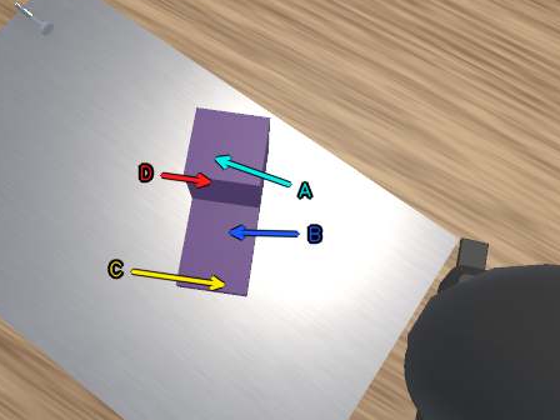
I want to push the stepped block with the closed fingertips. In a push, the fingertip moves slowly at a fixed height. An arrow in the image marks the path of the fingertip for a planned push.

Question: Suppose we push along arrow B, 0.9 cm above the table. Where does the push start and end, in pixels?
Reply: From [296, 234] to [232, 232]

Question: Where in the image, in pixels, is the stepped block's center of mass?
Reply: [227, 178]

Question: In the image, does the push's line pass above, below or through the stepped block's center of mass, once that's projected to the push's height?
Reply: Below it

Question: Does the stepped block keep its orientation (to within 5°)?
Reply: No
